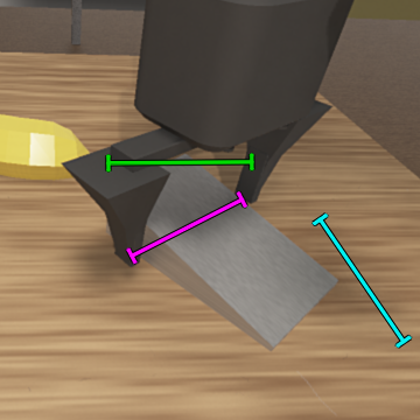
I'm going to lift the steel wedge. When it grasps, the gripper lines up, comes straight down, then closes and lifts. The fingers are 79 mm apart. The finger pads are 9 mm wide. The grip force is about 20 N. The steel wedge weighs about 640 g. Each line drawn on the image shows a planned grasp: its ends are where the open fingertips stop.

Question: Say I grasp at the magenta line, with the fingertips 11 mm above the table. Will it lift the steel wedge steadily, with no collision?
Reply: Yes.
